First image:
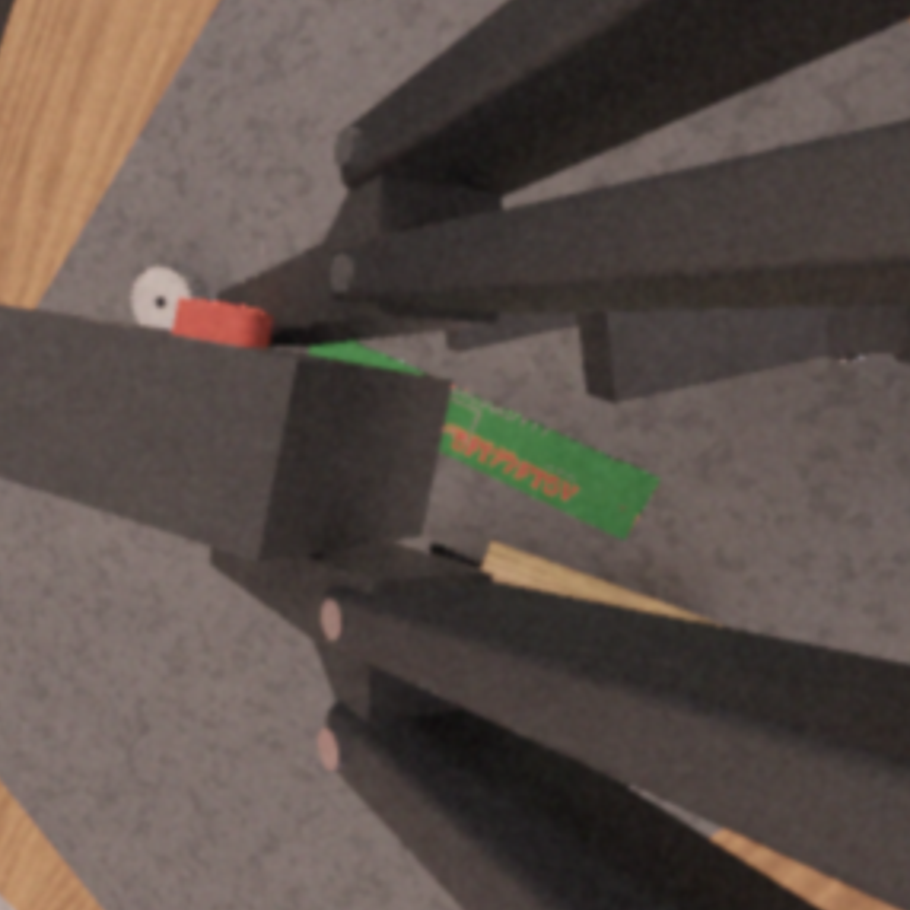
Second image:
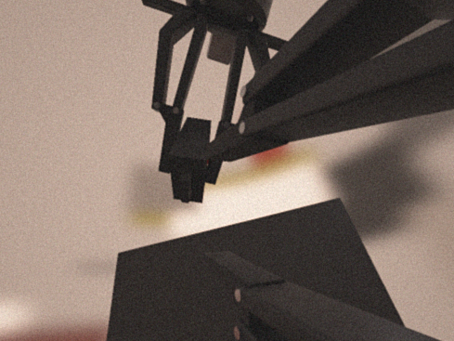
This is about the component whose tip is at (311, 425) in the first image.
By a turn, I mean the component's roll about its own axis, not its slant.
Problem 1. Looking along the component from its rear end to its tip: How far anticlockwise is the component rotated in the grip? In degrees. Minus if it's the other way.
-10
